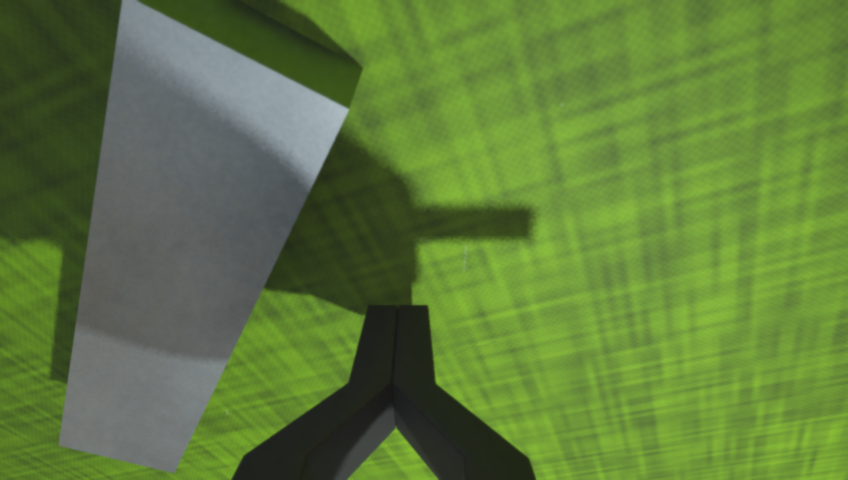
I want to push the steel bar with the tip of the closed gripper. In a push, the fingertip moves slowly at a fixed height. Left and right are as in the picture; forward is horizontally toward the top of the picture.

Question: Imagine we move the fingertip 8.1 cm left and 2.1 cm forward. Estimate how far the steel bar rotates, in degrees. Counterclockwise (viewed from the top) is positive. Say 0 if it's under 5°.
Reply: 32
